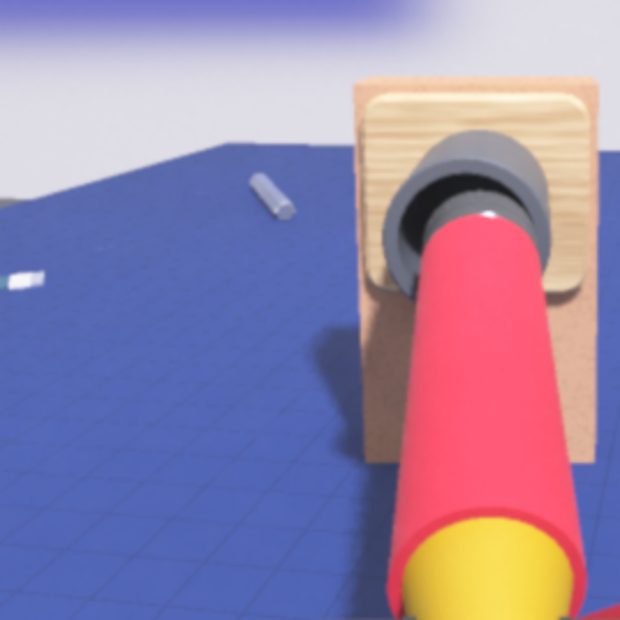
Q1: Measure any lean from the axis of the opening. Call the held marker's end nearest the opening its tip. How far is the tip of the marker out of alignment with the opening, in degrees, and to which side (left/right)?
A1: 4 degrees, left
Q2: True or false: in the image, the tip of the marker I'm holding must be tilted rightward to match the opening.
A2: True
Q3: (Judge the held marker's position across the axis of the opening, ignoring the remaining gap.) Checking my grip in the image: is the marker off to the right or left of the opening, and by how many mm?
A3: Right, 2.2 mm
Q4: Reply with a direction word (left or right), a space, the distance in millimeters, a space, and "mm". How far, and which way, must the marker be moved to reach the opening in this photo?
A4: left 2.2 mm
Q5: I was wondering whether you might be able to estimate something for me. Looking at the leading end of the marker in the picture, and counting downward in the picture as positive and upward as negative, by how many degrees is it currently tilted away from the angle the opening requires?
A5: -11°
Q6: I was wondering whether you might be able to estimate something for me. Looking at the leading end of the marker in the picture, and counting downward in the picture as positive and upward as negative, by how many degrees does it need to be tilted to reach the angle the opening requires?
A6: +11°
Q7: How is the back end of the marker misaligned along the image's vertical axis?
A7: Tilted down
